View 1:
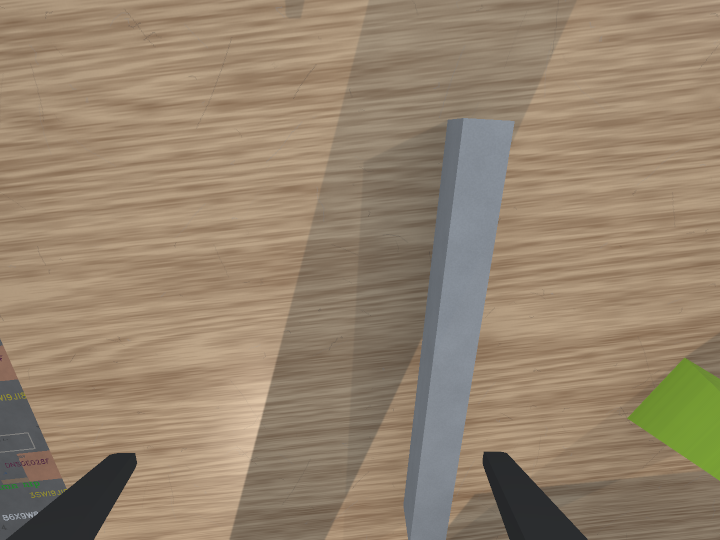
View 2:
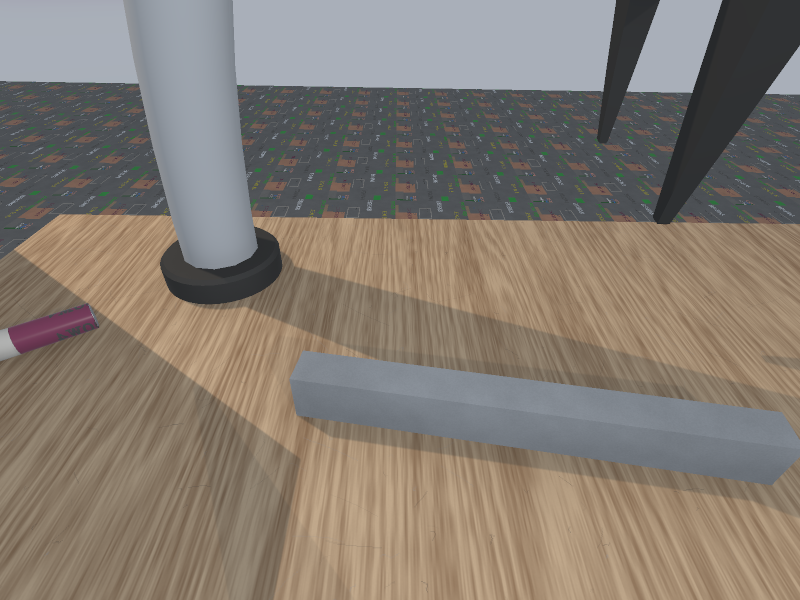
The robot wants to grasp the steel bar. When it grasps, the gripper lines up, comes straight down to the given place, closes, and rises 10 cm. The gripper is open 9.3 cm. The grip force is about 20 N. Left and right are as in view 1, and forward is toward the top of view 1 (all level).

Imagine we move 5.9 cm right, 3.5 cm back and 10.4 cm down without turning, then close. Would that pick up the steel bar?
Yes.

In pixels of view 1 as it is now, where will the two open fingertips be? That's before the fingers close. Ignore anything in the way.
(354, 361) and (525, 361)

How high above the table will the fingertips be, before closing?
1.9 cm
